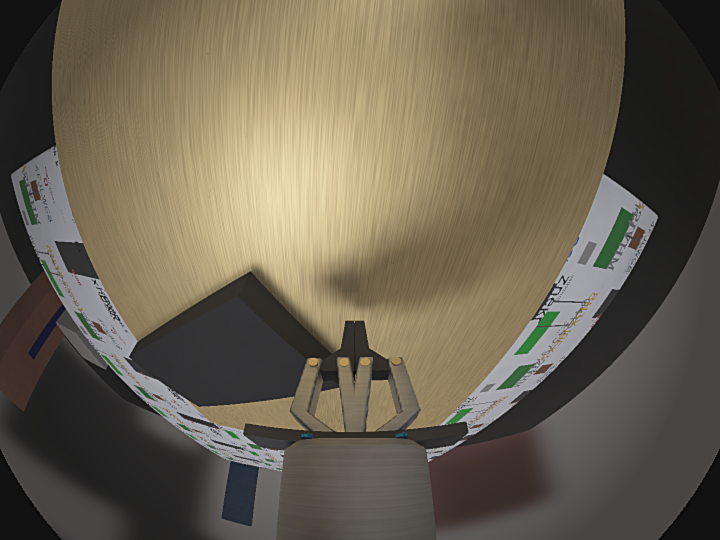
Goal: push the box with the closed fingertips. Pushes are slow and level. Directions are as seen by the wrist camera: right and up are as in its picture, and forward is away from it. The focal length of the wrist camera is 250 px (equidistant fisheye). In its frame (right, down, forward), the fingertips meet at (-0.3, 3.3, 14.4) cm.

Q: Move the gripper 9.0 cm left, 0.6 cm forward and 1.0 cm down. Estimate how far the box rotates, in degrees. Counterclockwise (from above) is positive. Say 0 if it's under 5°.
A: 12

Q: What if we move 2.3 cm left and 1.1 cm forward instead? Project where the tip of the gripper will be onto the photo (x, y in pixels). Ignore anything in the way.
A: (319, 322)

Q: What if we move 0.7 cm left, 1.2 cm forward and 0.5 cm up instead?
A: (344, 314)
